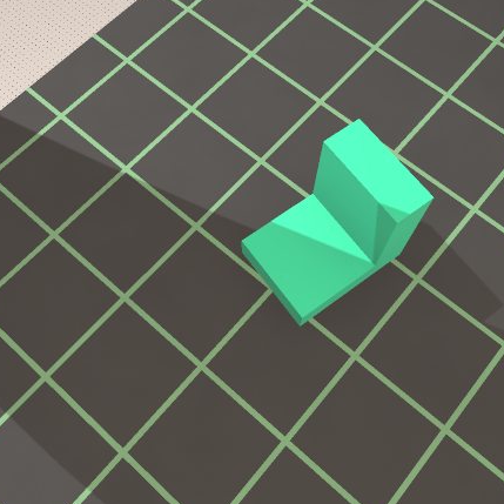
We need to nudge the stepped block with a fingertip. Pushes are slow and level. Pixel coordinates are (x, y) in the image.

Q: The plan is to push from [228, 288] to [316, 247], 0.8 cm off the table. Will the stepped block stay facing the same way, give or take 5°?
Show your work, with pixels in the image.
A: In the image, it goes mostly right.
The center of mass is at [344, 222]. Projected to the push's height, it's at [339, 235].
The push's line passes through the center of mass.
Pushing right, through the center of mass, slides it with almost no turn.
Answer: Yes
